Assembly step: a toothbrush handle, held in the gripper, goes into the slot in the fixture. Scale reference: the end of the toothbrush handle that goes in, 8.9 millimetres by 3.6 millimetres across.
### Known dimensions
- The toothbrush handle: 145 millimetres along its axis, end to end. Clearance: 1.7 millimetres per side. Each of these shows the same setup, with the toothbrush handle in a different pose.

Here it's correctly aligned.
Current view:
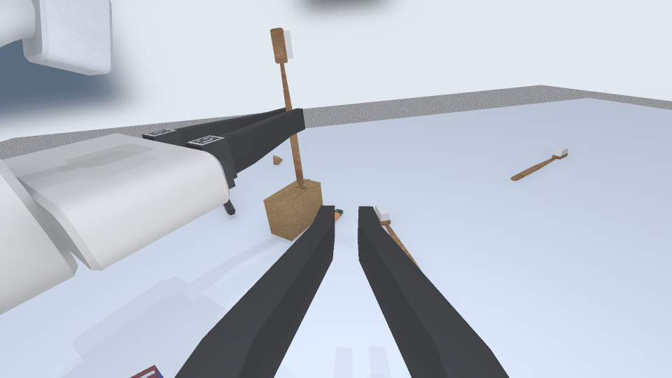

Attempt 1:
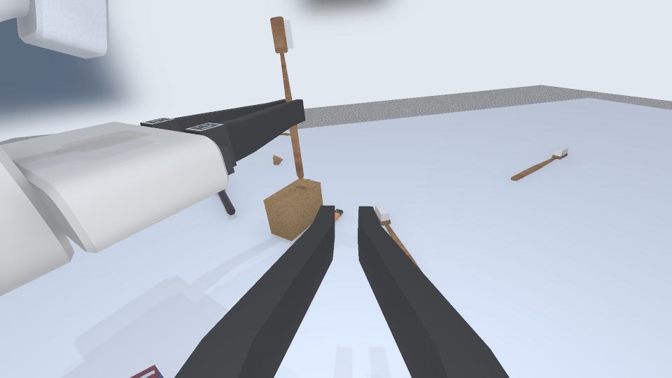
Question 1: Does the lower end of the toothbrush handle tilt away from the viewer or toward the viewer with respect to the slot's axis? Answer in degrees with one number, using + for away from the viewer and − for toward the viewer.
0

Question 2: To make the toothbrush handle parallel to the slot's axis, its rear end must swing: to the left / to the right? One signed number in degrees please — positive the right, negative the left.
0

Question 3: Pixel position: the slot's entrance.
x=301, y=187

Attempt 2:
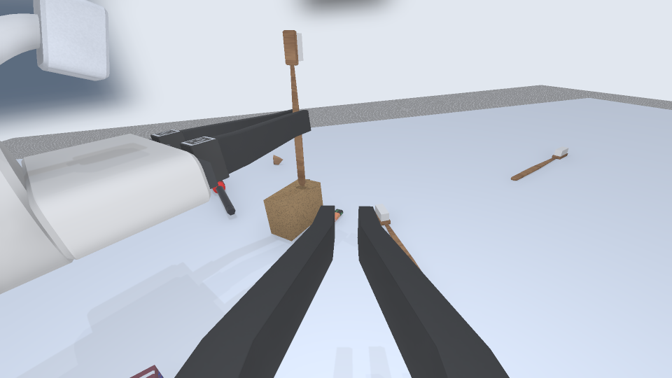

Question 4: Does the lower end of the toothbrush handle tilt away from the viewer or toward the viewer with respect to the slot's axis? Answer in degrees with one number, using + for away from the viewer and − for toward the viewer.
3

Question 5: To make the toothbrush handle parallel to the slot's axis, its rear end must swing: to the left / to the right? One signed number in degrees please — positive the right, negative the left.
-4

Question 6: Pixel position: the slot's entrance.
x=301, y=187
